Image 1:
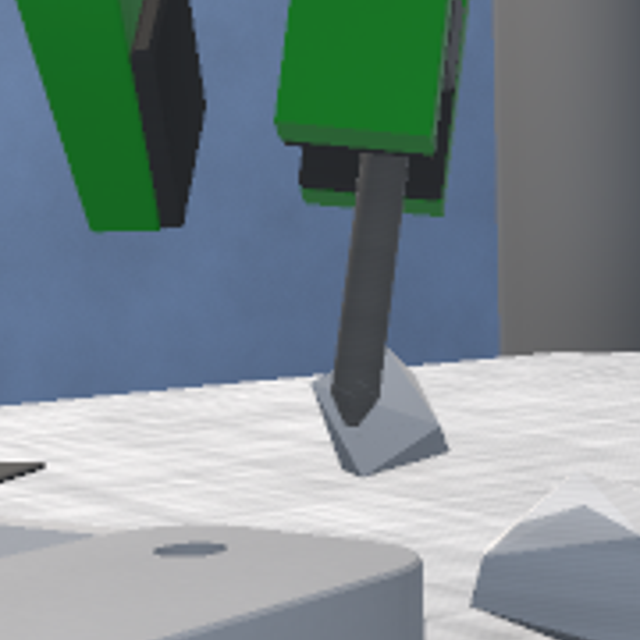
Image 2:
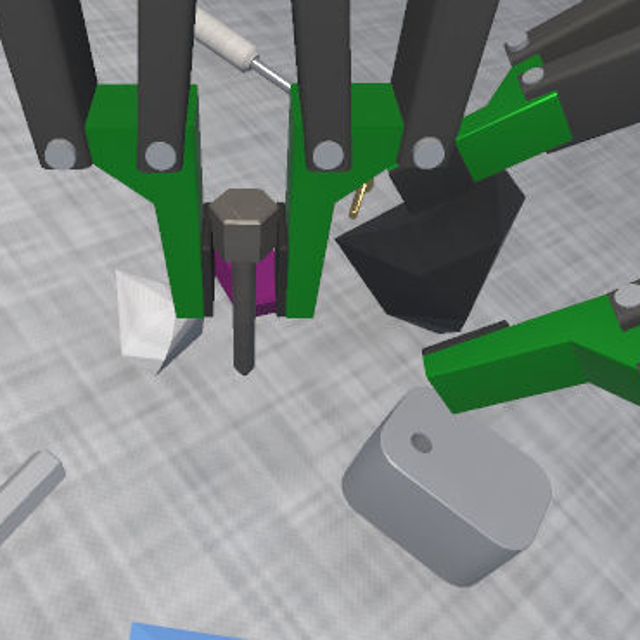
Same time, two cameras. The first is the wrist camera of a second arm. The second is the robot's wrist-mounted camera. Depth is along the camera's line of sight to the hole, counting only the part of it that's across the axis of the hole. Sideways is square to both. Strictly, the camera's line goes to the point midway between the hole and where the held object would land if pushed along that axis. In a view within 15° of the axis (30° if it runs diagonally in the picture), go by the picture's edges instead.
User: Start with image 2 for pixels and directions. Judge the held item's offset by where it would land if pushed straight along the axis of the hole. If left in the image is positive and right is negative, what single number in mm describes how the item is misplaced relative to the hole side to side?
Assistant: +39.7 mm
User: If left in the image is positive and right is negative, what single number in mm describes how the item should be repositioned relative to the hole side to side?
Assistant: -39.7 mm
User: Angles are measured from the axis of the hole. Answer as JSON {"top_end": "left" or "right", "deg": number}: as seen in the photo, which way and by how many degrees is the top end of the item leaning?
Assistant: {"top_end": "left", "deg": 19}
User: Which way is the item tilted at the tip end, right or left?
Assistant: Right
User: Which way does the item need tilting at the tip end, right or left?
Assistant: Left
